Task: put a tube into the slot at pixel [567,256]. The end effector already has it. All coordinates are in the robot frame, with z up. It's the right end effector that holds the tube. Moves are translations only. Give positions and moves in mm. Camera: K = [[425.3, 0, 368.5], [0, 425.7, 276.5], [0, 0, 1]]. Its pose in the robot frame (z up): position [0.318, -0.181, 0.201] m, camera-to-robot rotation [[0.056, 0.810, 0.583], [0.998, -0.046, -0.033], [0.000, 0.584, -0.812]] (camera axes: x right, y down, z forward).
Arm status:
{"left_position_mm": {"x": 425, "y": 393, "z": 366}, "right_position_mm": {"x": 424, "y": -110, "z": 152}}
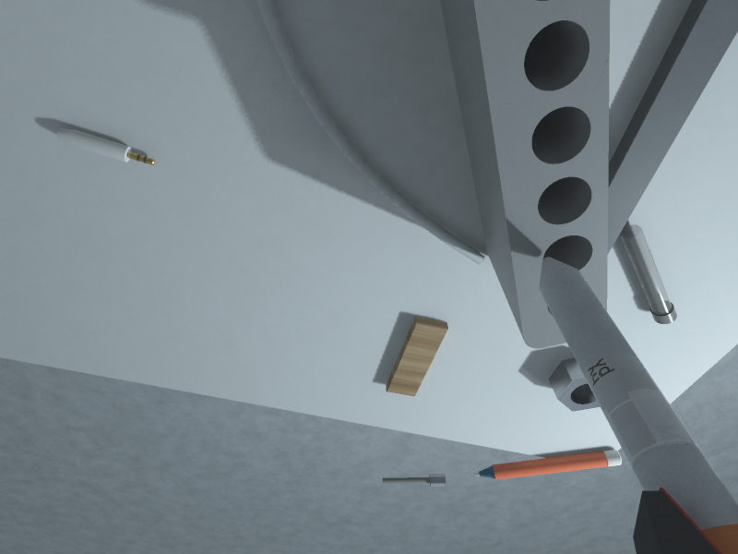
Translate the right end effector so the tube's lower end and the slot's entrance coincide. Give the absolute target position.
{"x": 424, "y": -101, "z": 149}
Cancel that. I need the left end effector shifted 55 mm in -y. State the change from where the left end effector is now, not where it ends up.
{"x": 0, "y": -55, "z": 0}
